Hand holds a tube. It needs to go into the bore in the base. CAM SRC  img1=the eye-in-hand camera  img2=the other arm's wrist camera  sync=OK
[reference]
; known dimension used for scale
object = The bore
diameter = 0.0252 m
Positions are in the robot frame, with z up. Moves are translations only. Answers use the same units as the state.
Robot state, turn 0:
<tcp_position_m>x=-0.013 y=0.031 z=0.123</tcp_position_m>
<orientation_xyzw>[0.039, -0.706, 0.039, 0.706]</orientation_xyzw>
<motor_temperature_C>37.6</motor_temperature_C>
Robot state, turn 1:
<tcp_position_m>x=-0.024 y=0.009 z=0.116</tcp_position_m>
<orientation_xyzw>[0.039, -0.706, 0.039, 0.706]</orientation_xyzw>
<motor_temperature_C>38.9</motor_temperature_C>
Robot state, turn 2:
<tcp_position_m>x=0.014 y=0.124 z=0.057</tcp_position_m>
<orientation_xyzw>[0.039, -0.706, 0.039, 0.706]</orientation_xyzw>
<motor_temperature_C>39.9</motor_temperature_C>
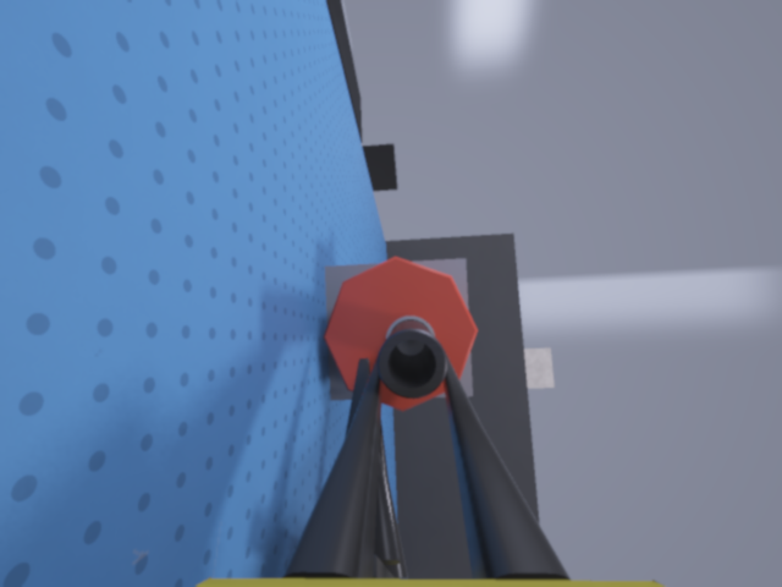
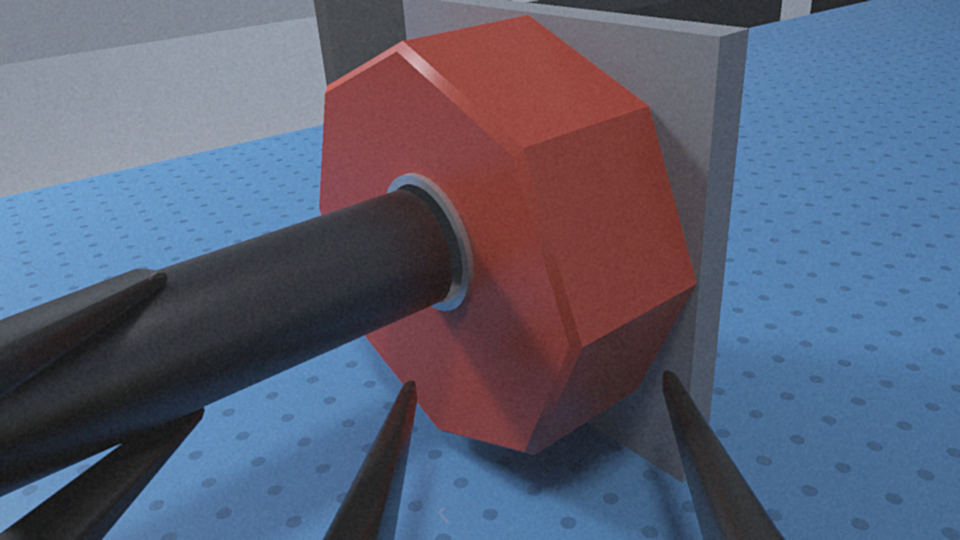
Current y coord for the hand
0.124 m
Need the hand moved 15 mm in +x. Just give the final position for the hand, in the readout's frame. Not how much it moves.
x=0.029 y=0.124 z=0.057
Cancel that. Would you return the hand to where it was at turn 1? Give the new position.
x=-0.024 y=0.009 z=0.116
